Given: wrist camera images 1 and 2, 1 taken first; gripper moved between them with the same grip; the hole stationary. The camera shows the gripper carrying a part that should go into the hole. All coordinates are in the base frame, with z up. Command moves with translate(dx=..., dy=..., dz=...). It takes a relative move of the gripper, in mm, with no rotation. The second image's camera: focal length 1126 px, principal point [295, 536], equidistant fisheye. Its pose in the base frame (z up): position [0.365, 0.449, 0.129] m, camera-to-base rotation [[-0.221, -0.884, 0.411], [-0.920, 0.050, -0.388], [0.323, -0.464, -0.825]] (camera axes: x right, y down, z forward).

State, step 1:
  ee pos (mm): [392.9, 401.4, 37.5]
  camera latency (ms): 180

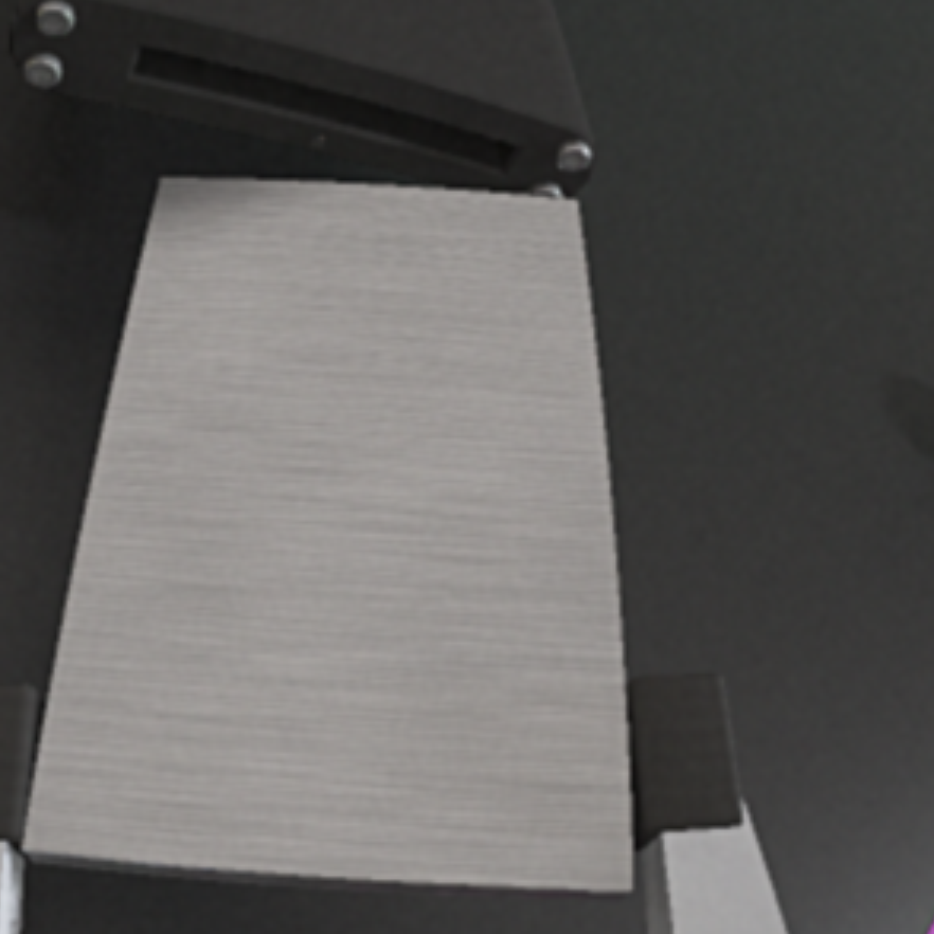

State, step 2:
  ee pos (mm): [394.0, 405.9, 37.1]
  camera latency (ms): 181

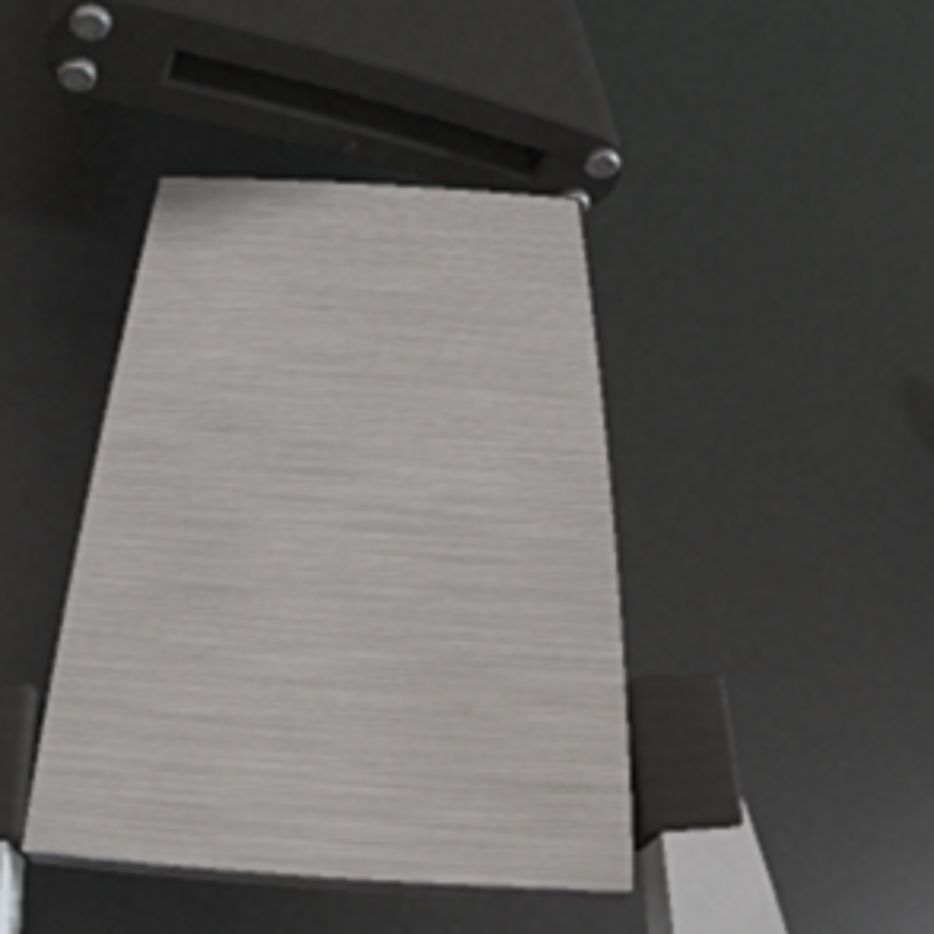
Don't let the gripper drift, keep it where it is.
translate(dx=0.0, dy=0.0, dz=0.0)
